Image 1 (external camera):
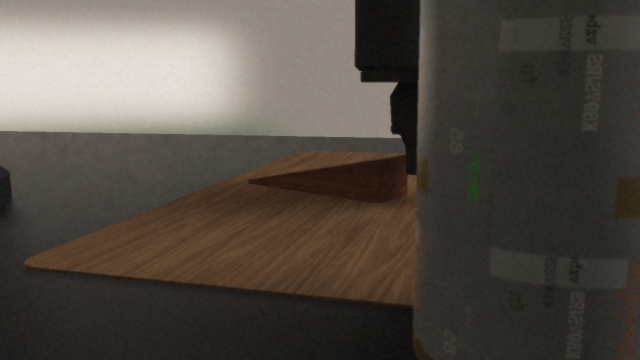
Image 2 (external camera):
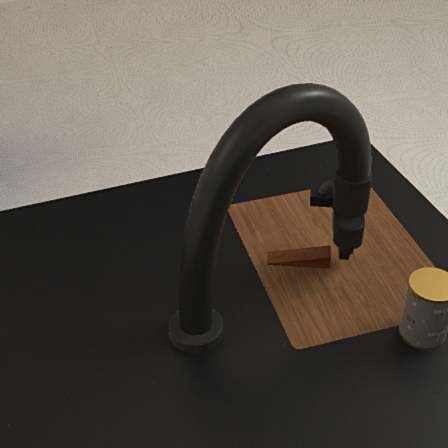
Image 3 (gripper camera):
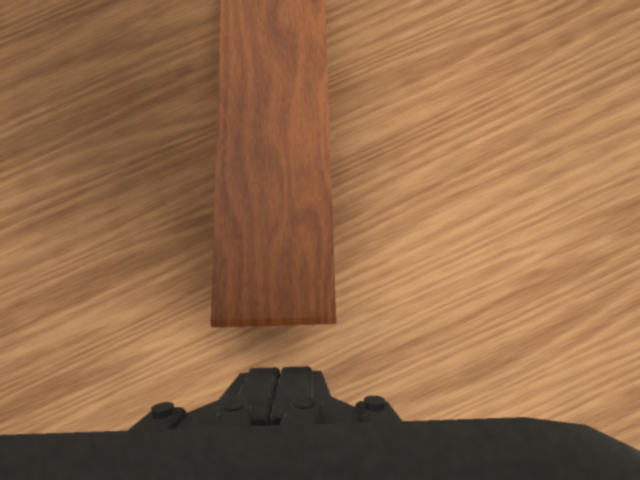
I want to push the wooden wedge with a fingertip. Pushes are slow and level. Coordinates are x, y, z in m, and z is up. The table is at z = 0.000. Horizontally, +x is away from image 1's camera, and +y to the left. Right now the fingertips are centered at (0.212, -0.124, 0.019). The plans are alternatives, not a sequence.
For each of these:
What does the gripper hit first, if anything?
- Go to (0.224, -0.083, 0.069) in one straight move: Nothing
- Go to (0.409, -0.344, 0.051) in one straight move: Nothing
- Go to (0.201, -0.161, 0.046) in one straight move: Nothing
